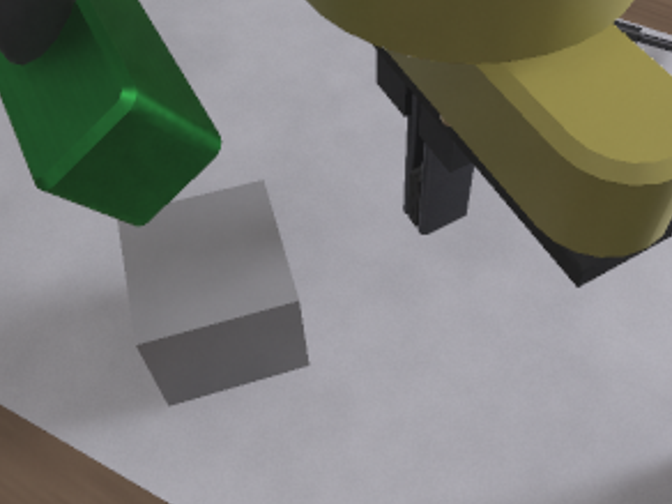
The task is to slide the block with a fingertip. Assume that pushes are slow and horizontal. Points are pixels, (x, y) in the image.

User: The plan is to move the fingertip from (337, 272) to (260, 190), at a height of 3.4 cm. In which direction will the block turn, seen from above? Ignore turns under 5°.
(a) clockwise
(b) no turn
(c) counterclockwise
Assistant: c
